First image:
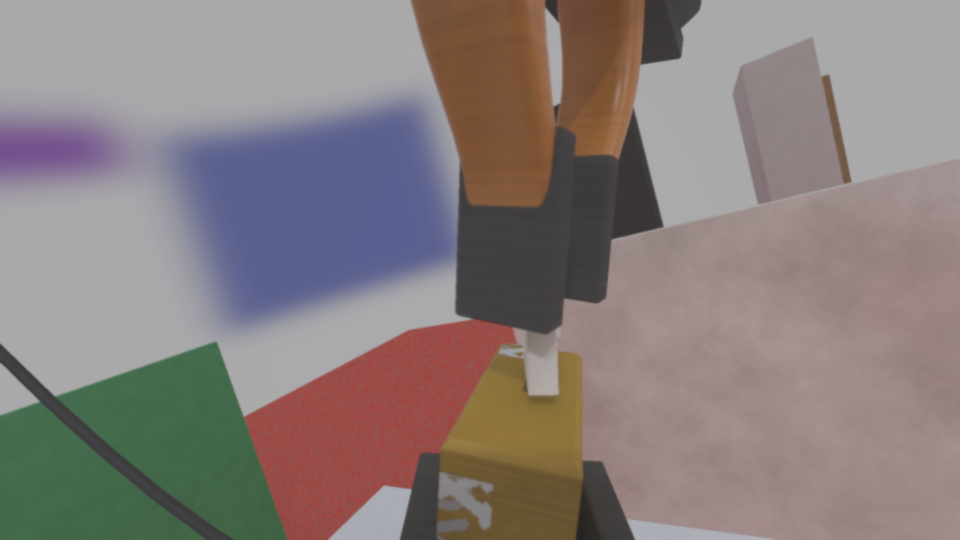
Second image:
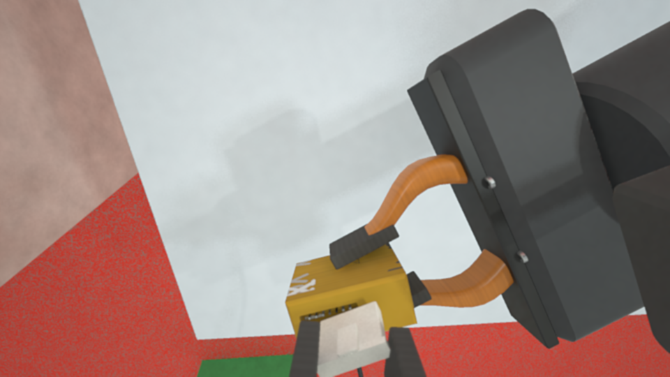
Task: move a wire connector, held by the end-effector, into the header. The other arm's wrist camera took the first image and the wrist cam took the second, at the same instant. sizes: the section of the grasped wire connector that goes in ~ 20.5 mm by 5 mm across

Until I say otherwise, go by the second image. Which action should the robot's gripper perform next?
Tilt the wire connector's tail end 8° nearer to the camera, pivoting on its leading end. Roll it 10° clockwise, as seen from its tail end. Move the wire connector 7.1 mm to the left and 1.3 mm further from the camera. Then slide it straight in.
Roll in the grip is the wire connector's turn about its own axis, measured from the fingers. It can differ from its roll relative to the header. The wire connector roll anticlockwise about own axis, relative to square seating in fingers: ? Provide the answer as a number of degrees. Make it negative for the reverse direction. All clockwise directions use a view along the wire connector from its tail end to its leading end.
29
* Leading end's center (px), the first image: (538, 373)
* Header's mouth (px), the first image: (541, 370)
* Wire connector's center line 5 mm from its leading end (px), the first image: (537, 348)
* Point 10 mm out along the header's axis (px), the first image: (546, 325)
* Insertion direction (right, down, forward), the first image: [-0.06, 0.98, 0.18]
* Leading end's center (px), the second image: (350, 316)
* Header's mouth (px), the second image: (329, 316)
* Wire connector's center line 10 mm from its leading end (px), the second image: (351, 340)
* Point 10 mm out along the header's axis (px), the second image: (329, 336)
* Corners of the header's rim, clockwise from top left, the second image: (298, 316), (357, 302), (360, 316), (303, 330)
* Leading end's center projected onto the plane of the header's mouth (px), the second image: (349, 311)
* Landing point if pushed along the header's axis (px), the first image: (537, 386)
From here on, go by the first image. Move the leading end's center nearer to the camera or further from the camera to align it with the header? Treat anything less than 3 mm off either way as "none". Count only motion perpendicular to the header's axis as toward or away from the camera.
Further
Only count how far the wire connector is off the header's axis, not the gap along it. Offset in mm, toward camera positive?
7.2 mm
